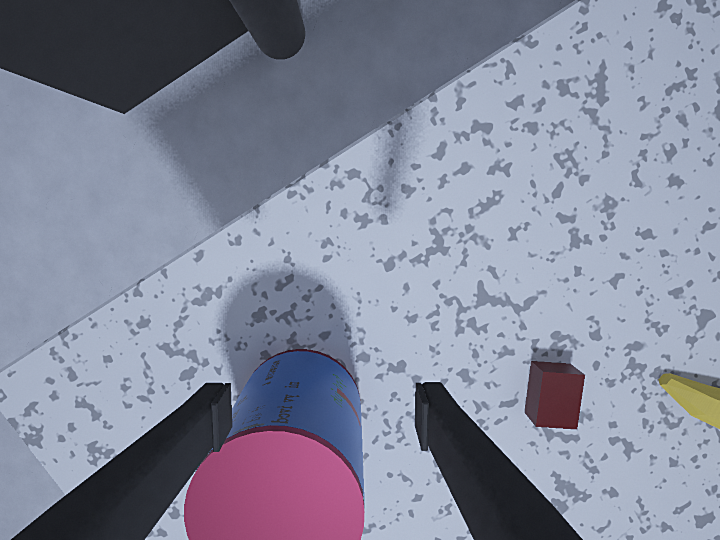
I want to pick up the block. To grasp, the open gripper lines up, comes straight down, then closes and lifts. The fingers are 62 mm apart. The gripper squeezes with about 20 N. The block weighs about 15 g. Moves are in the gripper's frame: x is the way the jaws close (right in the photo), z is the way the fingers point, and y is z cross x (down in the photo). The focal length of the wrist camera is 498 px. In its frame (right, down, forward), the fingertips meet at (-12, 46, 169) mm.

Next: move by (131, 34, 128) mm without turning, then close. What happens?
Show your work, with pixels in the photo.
Open fingertips: (501, 371) and (603, 371)
Their height above the table: 9 mm
Way in: clear.
The fingers overlap it by 11 mm from their tips.
Width at the pads: 24 mm
Once gripped, the pads press on it head-on.
Weight: about 15 g
Center of mass: (553, 394), 14 mm horizontally from the middle of where it's gripped
The pads can hold that.
Answer: It's held firmly, and lifts cleanly.
